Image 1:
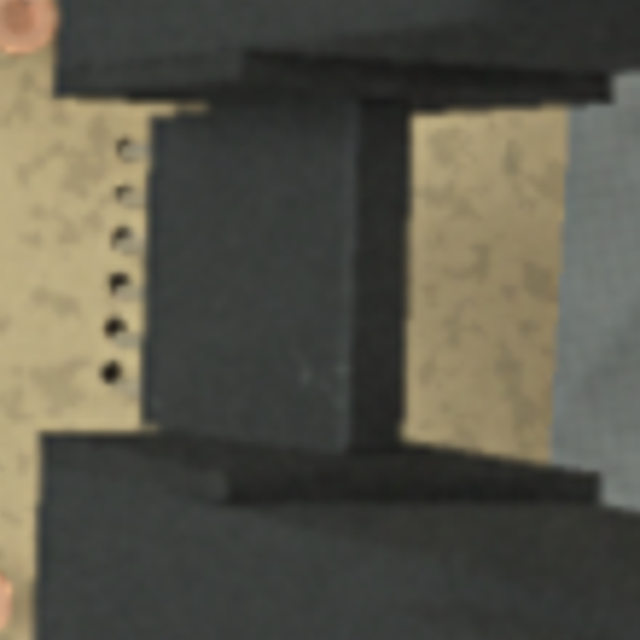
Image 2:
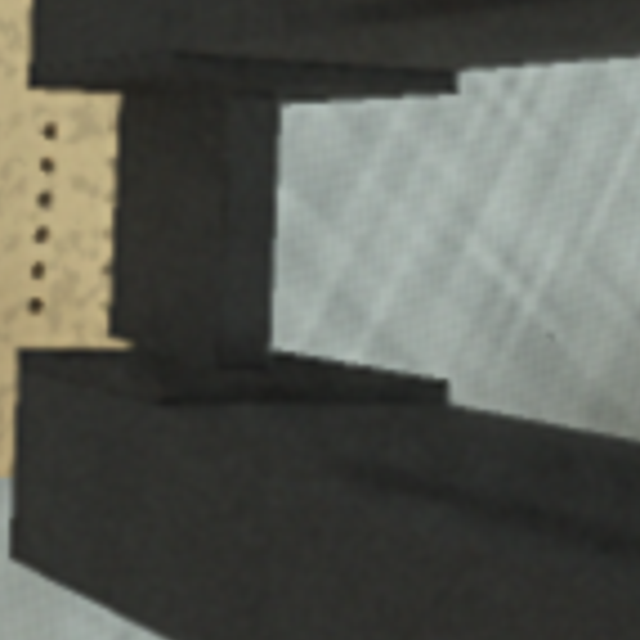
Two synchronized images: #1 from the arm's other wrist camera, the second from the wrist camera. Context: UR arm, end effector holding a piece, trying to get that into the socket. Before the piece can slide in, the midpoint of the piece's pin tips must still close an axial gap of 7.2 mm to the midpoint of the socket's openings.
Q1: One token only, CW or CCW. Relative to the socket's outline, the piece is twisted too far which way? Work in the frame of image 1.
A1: CCW
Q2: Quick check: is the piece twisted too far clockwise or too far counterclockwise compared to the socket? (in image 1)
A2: counterclockwise
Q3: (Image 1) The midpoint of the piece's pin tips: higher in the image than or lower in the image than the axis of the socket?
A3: Lower
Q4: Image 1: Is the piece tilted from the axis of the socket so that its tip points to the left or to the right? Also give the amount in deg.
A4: 20° left
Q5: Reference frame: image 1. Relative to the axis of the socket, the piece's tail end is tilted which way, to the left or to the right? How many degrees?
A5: 20° right
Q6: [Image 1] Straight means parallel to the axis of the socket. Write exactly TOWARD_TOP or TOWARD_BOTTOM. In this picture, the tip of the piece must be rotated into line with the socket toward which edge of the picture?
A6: TOWARD_BOTTOM
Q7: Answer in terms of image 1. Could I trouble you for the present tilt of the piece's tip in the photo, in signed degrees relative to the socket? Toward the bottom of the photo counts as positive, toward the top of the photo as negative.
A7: -2°
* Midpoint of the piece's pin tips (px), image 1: (124, 269)
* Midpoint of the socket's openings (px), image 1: (121, 260)
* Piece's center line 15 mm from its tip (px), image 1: (257, 273)
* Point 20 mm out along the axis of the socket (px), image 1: (166, 253)
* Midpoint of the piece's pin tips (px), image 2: (110, 216)
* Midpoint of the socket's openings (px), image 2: (43, 218)
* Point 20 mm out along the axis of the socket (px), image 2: (220, 237)
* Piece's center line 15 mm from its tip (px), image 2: (183, 223)
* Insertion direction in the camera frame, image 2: [-0.61, -0.02, 0.79]
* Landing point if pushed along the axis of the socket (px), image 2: (51, 210)
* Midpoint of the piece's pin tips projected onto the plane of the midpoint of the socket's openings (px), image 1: (110, 271)
